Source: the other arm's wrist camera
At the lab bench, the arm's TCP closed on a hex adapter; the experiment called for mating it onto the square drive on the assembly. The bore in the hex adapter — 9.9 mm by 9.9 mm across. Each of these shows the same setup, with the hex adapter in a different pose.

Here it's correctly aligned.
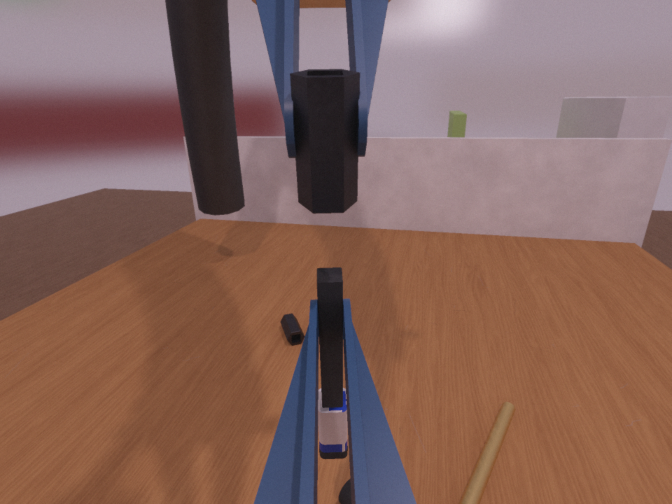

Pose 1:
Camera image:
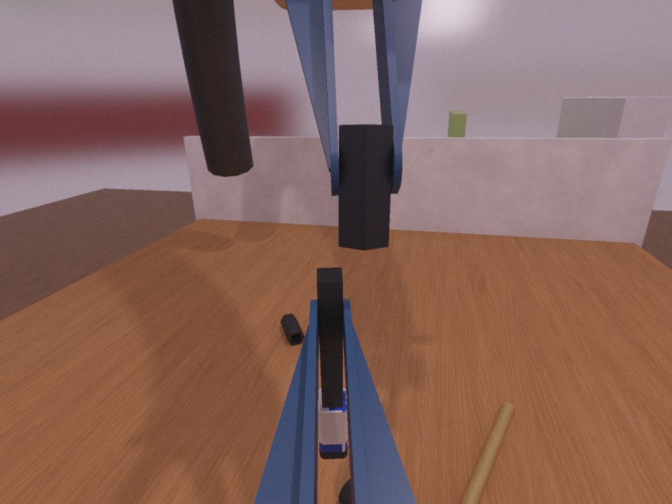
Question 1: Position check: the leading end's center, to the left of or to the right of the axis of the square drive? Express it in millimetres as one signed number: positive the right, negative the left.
11.9

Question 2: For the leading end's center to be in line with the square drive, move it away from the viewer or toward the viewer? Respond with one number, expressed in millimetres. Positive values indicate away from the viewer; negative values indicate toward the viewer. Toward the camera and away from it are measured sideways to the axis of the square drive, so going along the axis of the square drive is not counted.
0.6

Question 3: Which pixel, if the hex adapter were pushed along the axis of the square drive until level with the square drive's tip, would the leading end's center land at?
[361, 275]

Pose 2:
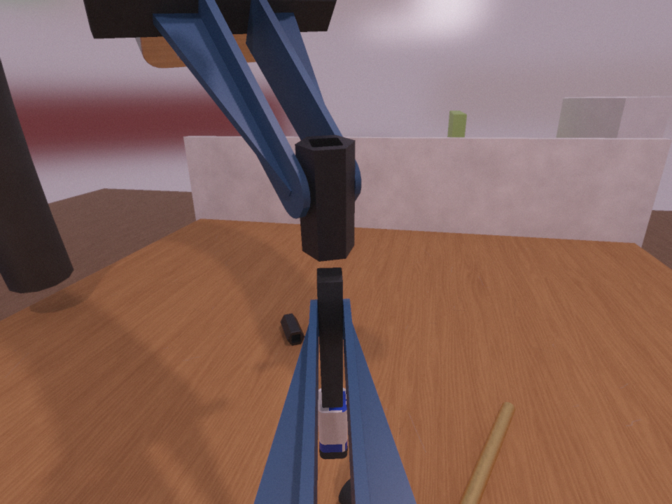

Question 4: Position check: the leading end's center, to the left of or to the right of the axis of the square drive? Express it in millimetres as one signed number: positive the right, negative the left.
-0.1

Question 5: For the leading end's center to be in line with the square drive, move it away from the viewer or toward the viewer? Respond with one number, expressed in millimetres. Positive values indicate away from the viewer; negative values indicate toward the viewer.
-4.8

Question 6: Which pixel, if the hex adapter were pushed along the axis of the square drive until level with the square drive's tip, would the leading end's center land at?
[329, 267]

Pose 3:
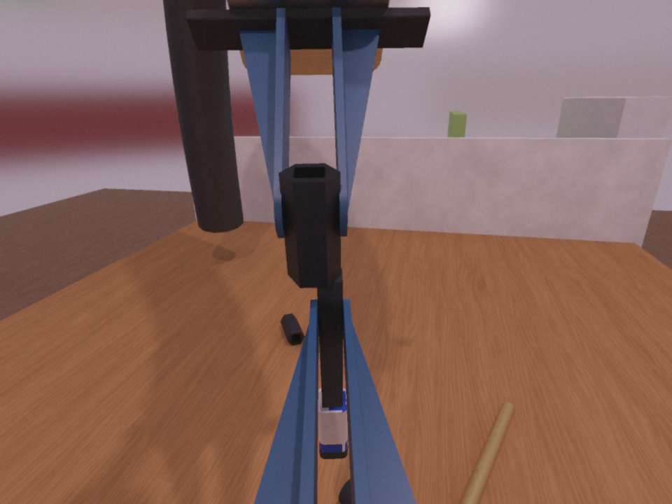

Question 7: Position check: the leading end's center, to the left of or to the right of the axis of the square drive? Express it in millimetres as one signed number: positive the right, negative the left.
-5.6

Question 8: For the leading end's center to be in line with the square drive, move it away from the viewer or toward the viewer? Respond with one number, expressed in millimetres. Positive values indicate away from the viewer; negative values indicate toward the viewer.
0.3

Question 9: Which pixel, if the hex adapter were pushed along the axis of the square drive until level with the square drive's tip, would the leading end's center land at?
[314, 275]

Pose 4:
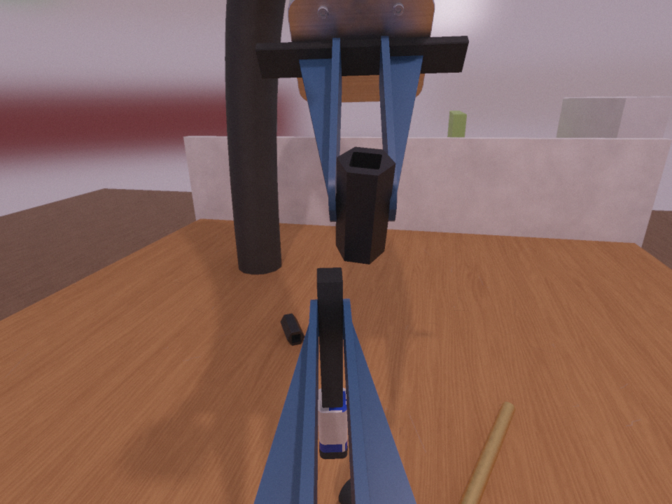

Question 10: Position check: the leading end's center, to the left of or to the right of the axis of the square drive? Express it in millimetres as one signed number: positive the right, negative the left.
11.5

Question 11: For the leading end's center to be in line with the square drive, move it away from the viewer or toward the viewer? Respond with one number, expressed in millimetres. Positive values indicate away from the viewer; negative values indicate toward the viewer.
-14.0

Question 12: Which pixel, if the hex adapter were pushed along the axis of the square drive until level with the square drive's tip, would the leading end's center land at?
[359, 254]

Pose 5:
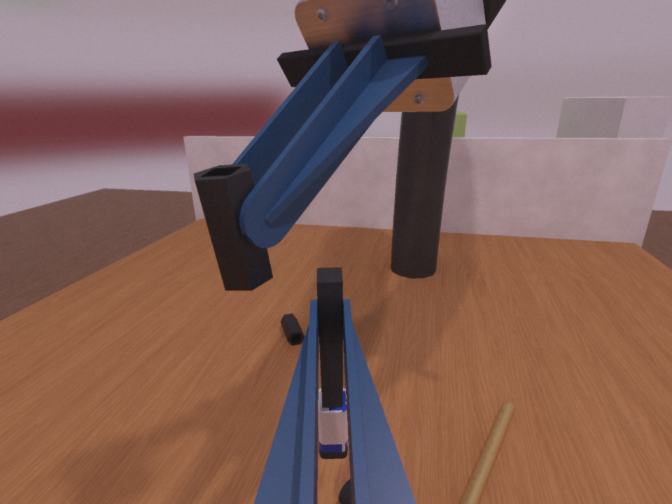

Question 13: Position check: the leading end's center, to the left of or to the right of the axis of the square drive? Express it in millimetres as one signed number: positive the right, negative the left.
-29.7

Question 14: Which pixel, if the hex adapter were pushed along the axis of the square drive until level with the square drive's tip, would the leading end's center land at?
[248, 281]

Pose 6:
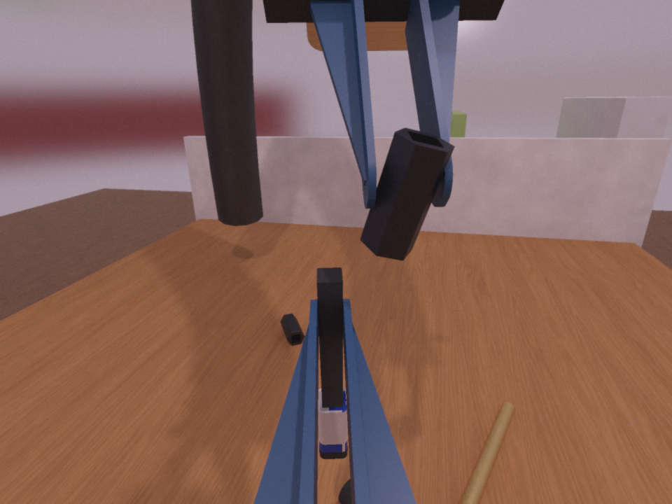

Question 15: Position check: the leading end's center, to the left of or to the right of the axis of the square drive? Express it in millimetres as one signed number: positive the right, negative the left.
20.3

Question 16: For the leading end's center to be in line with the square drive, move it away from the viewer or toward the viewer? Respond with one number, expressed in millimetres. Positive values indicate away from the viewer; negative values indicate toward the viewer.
-2.6

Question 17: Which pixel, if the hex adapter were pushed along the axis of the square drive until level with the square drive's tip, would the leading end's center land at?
[384, 272]

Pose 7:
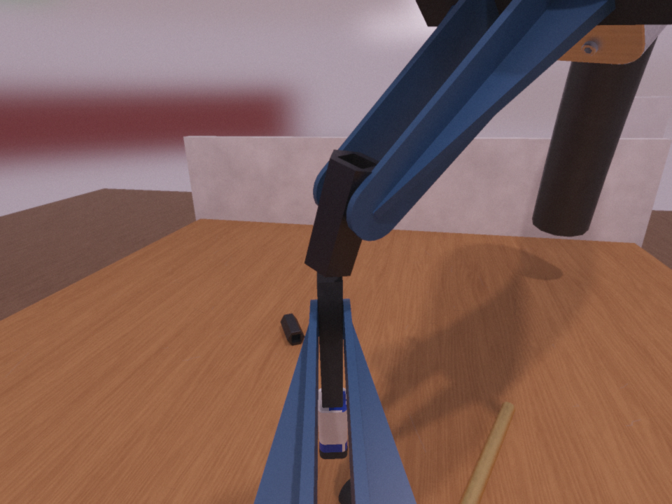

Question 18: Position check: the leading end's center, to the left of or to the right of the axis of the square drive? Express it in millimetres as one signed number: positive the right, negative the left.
-0.1

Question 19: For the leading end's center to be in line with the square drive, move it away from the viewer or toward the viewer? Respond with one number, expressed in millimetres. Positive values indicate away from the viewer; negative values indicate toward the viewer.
-0.1

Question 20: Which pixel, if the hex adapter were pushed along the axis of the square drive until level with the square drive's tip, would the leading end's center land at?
[329, 274]
